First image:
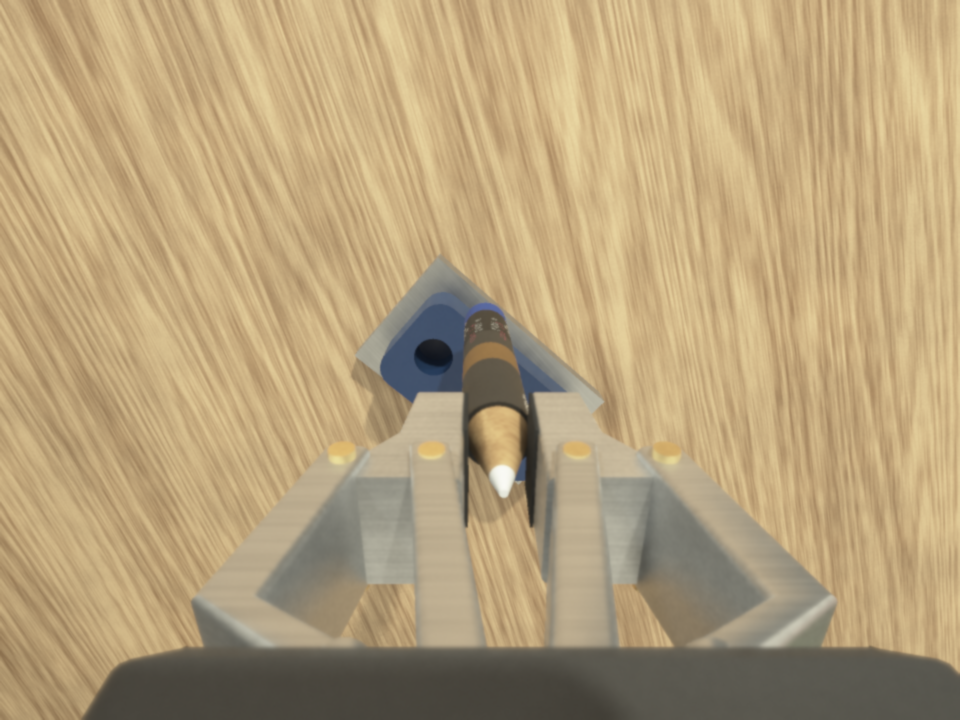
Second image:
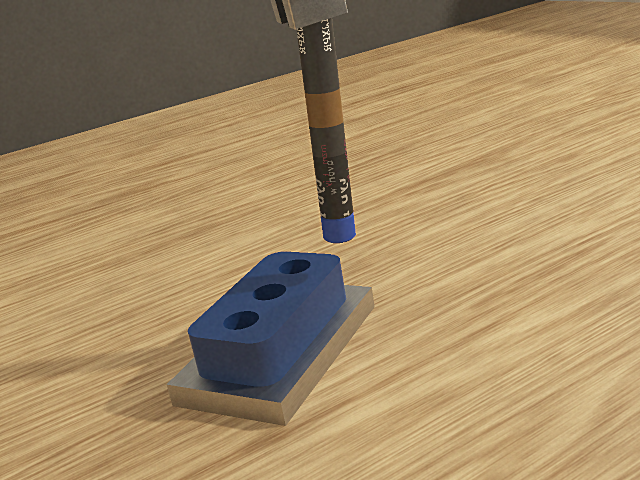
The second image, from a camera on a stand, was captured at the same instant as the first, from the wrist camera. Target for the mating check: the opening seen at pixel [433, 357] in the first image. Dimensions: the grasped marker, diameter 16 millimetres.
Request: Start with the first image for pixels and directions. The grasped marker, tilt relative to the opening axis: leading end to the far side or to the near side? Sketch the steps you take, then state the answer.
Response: Leading end at [485, 322]
50 mm back along its center line: [489, 360]
If it were straight, that would be at [487, 366]
The difference has a component of 5.6 px to the near side
At about 3.07 px/mm, that's 5.6 / 3.07 = 1.8 mm
Its tail end leans asin(1.8 / 50) = 2° that way, so its leading end points to the far side
Answer: far side
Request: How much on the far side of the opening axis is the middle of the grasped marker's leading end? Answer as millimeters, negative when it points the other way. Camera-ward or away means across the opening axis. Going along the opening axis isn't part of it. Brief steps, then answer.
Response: The first image: leading end at [485, 322], opening at [433, 357]
The second image: leading end at [339, 237], opening at [294, 266]
Let g be the gap along the axis, d the offset away from the first image's camera, and s the offset to the right in the first image
s ≈ 19.7 mm
In the first image it looks -17.3 mm out along the axis: 0.33 g + 0.94 d - 0.11 s = -17.3
In the second image it looks 9.9 mm out along the axis: 0.91 g - 0.03 d - 0.42 s = 9.9
Solving: g = 19.2 mm, d = -22.8 mm
Answer: -22.8
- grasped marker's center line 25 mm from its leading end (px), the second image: [334, 189]
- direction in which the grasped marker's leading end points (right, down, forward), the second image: [0.12, 0.91, 0.40]
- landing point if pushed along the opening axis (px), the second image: [345, 272]
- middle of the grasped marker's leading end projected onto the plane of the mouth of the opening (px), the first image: [484, 310]
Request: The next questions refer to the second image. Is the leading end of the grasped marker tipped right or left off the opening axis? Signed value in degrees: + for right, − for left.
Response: -2
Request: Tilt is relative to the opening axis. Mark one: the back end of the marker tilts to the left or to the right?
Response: right
